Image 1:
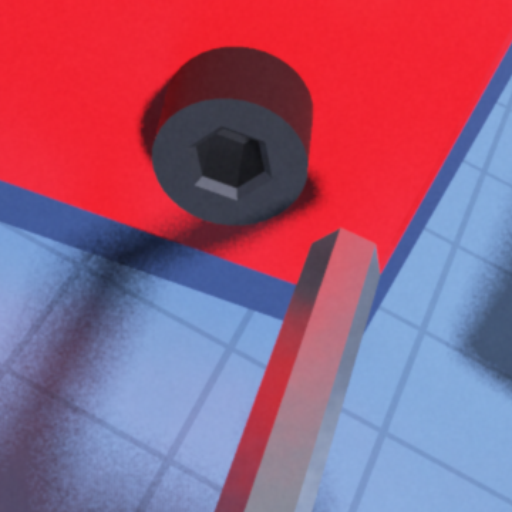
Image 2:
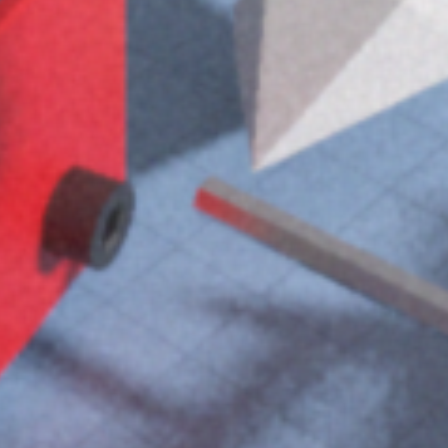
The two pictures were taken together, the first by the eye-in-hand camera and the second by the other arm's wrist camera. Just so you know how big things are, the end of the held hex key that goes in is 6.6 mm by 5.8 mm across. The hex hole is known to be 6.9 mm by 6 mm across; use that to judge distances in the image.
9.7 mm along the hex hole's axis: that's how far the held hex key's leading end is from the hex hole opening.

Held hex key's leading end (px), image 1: (346, 256)
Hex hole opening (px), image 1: (229, 163)
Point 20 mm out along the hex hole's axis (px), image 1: (203, 308)
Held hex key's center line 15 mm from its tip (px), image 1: (311, 365)
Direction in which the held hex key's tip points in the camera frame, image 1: [0.25, -0.47, 0.85]
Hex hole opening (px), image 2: (113, 227)
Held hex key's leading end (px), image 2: (203, 193)
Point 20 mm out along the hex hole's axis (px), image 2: (230, 269)
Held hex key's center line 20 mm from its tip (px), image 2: (310, 247)
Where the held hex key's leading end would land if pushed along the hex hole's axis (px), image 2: (147, 174)
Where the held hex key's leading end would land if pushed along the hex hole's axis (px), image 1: (351, 189)
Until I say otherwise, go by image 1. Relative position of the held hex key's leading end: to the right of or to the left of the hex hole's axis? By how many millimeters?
Right, 11.5 mm
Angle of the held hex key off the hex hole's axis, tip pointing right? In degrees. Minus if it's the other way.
9
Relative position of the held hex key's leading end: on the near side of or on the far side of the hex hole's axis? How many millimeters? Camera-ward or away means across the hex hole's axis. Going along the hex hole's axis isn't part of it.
Far side, 1.2 mm
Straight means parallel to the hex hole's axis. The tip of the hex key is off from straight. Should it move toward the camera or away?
toward
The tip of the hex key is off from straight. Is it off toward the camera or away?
away
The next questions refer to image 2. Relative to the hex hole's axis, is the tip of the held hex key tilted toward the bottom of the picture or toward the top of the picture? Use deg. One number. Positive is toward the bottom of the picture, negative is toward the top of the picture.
-6
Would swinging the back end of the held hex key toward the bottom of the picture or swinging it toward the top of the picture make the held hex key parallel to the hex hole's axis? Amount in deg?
Up, 6°
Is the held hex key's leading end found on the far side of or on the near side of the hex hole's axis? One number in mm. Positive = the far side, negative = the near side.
6.6
